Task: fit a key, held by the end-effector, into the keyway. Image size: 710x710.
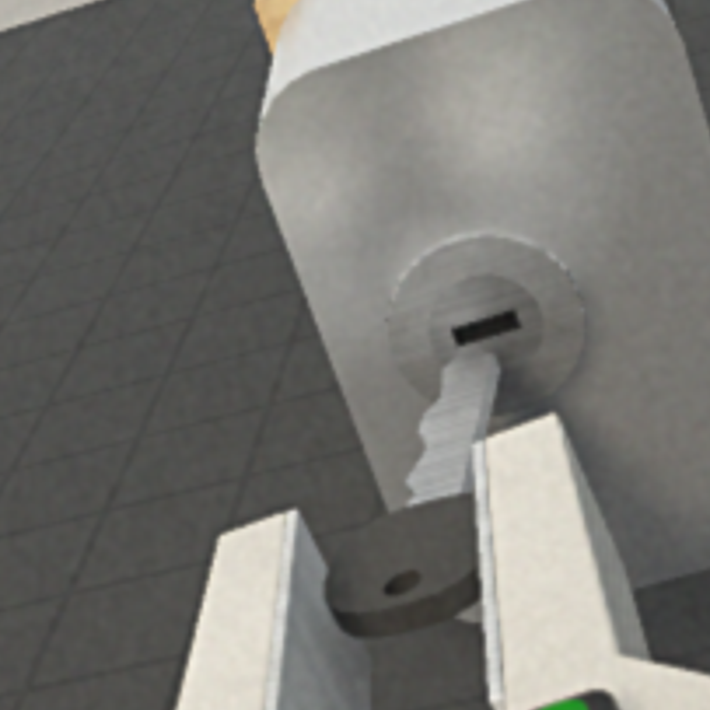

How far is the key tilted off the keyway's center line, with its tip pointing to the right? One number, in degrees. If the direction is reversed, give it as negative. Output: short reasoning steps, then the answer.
Tip at (470,358)
50 mm back along its center line: (405,606)
If it were straight, that would be at (486,582)
The difference has a component of 82.6 px to the left
At about 10.72 px/mm, that's 82.6 / 10.72 = 7.7 mm
Its tail end leans asin(7.7 / 50) = 9° that way, so its tip points to the right
So: 9

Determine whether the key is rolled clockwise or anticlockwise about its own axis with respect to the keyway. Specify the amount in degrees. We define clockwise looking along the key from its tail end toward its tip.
Anticlockwise, 4°

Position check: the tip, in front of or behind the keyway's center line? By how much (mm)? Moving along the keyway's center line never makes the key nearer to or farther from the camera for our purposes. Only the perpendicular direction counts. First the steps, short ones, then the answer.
Tip at (470,358), keyway at (486,328)
Gap along the axis ≈ 0.3 mm
Pushed straight in, it lands at (470,357)
Its miss has a component of 27.7 px away from the viewer
Scale that way ≈ 7.89 px/mm
Offset = 27.7 / 7.89 = 3.5 mm
So: Behind, 3.5 mm

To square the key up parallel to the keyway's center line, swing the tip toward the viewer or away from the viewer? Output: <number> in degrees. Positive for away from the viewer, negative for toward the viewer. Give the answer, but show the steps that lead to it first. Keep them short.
Tip at (470,358)
50 mm back along its center line: (405,606)
If it were straight, that would be at (486,582)
The difference has a component of 22.9 px away from the viewer
At about 9.29 px/mm, that's 22.9 / 9.29 = 2.5 mm
Its tail end leans asin(2.5 / 50) = 3° that way, so its tip points toward the viewer
So: 3

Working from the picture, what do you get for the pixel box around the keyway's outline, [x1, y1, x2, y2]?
[450, 308, 522, 347]

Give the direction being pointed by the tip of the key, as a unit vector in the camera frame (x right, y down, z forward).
[0.20, -0.42, 0.88]

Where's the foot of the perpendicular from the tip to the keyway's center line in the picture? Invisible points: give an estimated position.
(486,329)

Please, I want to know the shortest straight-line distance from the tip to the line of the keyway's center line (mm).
4.1 mm
